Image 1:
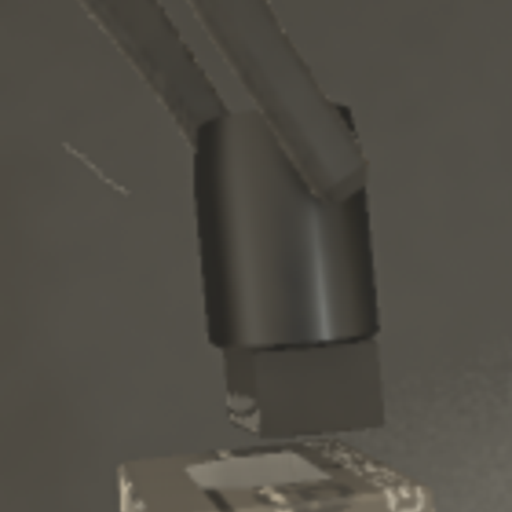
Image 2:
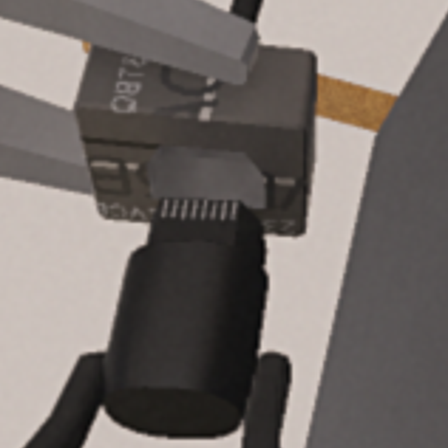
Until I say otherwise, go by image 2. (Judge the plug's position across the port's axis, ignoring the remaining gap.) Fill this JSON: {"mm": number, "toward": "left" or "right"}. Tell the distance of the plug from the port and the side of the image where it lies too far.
{"mm": 1.7, "toward": "right"}
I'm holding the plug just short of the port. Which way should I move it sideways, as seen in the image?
Left.
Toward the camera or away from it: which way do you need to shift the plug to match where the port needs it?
Toward
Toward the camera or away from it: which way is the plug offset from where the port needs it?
Away
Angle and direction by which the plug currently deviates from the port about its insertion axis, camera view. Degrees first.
5° counterclockwise
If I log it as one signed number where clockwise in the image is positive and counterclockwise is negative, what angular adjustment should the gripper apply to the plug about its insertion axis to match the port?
5°
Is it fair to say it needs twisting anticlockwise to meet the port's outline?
No
